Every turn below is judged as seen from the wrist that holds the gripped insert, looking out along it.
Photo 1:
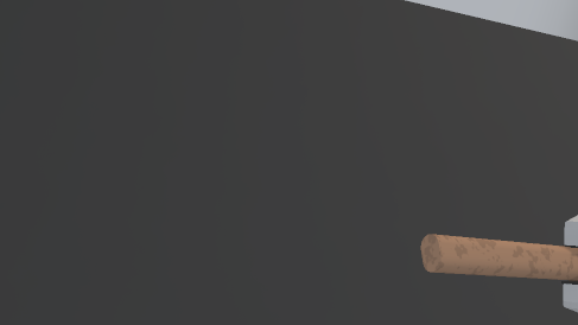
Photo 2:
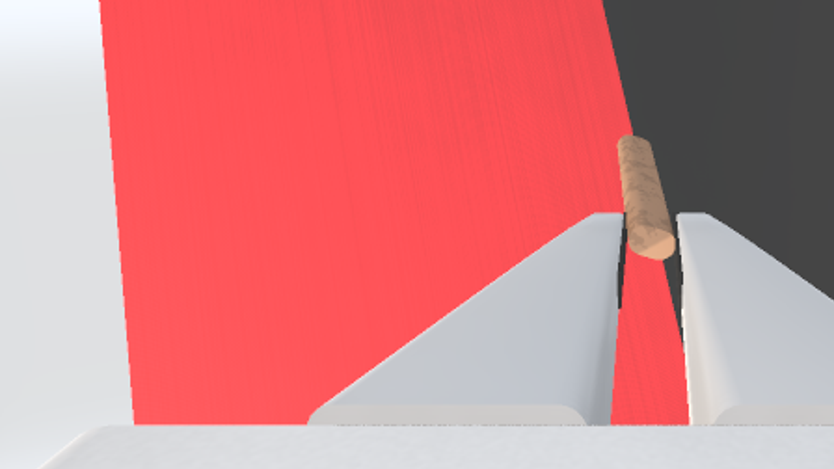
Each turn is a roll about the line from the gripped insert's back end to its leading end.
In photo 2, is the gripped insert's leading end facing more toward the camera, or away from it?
Away
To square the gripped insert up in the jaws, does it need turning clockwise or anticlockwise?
Anticlockwise
